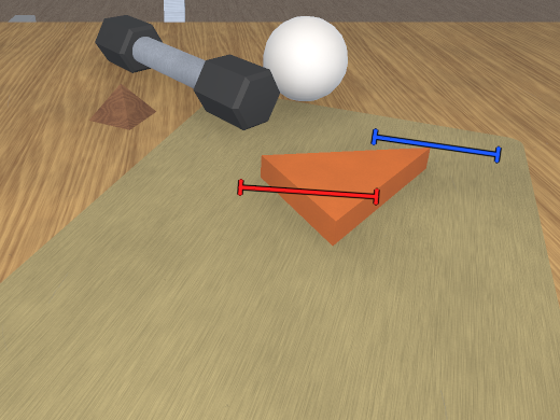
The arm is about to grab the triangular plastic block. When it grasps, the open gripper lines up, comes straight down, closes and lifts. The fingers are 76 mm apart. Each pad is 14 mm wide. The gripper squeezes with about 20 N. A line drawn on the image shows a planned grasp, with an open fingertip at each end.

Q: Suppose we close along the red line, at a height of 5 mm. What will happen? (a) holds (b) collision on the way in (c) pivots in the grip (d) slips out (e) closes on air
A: b
